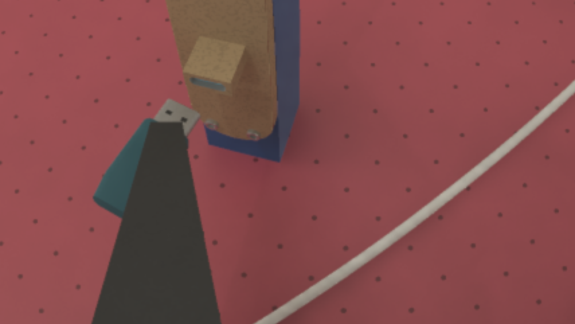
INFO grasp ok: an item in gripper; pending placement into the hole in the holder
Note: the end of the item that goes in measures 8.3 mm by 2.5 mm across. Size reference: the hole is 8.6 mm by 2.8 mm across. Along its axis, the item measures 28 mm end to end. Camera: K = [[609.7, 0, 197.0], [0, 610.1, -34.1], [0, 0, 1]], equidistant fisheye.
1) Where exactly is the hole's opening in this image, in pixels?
(207, 84)
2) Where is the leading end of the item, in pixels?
(184, 108)
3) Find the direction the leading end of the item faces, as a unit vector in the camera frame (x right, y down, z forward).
[0.48, -0.59, 0.65]
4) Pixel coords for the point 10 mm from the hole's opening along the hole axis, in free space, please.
(190, 121)
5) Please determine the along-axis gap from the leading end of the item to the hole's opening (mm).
7.2 mm
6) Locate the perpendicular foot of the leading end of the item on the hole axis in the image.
(195, 111)
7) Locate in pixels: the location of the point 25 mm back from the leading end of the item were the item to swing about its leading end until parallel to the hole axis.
(137, 209)
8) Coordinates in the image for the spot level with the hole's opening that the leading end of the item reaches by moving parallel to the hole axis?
(196, 81)
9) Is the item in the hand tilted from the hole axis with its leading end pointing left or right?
right
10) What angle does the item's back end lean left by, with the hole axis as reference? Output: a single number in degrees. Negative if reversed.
9
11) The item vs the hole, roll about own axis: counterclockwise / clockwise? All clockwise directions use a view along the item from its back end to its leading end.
clockwise
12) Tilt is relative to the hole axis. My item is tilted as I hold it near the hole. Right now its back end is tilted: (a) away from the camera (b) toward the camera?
b
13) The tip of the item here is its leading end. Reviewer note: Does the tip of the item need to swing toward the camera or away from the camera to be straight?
The tip needs to swing 2° toward the camera.
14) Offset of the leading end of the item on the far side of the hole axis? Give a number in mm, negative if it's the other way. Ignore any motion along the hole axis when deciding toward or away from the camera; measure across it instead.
0.9
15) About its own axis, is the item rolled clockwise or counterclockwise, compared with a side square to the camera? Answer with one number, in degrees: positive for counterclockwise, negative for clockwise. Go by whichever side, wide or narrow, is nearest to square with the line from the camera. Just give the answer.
17
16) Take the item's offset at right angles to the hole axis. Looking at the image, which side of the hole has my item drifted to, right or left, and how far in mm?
Left, 2.5 mm
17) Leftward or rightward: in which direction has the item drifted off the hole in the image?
Leftward
